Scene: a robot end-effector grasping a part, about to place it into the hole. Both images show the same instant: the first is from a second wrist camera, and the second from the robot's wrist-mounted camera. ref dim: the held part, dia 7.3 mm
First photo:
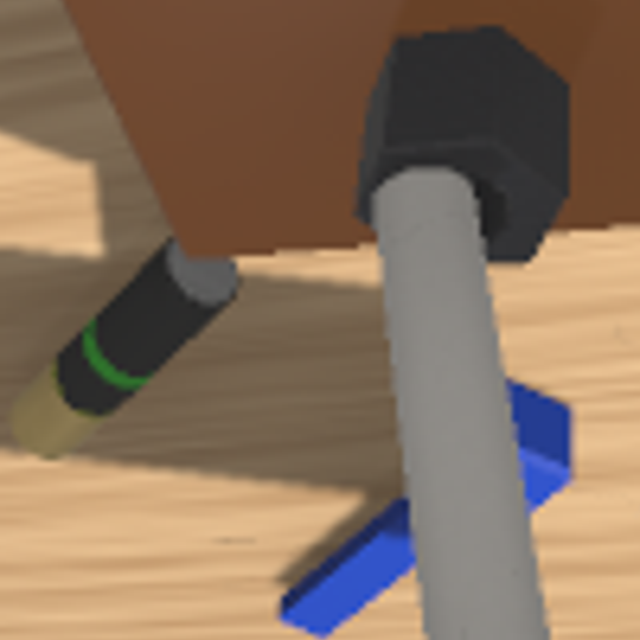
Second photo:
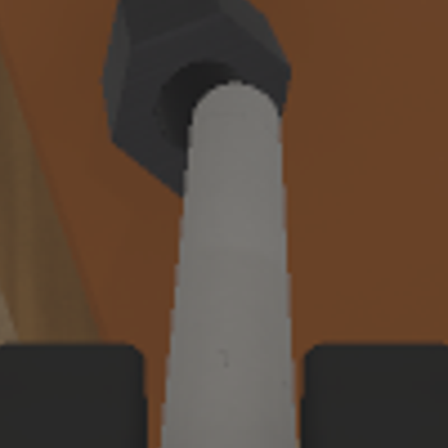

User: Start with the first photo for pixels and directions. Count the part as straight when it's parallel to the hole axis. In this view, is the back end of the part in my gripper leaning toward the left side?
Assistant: No
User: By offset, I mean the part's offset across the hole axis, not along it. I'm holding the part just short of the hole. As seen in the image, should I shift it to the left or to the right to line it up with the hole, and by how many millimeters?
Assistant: To the right, 3 mm
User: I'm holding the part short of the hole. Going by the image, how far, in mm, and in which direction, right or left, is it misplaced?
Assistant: 3 mm, left
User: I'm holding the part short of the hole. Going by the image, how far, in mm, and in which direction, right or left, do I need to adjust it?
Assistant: 3 mm, right
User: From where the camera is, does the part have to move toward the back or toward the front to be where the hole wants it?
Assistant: back
